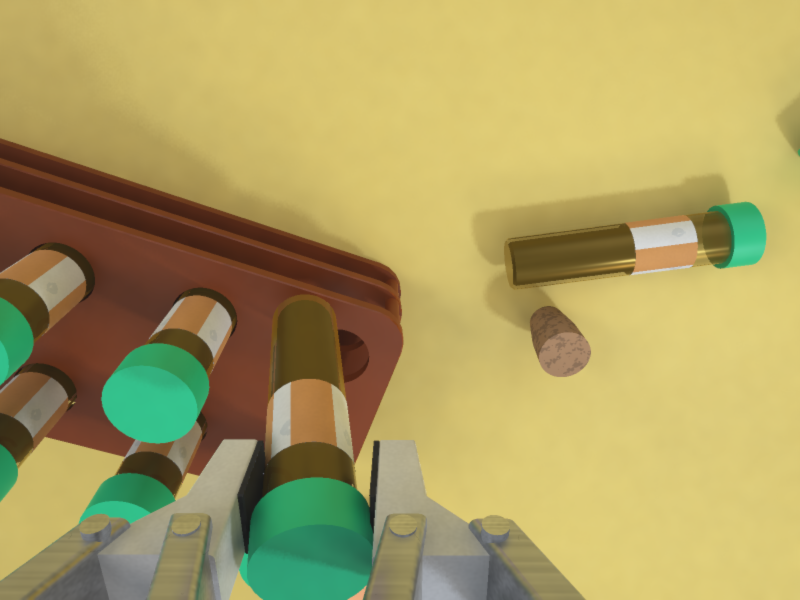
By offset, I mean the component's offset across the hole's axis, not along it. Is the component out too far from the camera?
No
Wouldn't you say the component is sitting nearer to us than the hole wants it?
Yes
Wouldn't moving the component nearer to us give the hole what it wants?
No
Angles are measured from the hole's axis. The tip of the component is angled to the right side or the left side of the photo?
It is angled to the left side.
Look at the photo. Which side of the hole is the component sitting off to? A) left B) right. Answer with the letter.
A
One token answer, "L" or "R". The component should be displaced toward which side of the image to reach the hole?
R
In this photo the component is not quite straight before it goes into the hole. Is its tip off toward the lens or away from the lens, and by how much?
Toward the lens, 2.2°
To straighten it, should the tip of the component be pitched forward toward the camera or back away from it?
The tip should be pitched back away from the camera.
